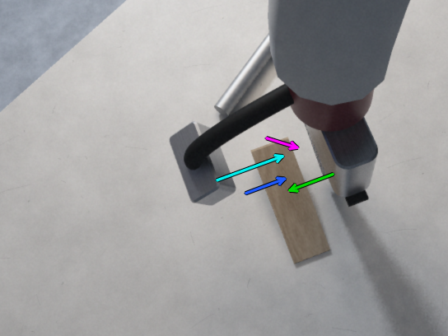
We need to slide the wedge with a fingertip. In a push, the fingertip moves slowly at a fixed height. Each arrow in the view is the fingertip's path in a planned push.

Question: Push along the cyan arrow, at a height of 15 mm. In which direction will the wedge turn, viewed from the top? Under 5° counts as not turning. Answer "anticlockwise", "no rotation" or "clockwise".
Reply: clockwise
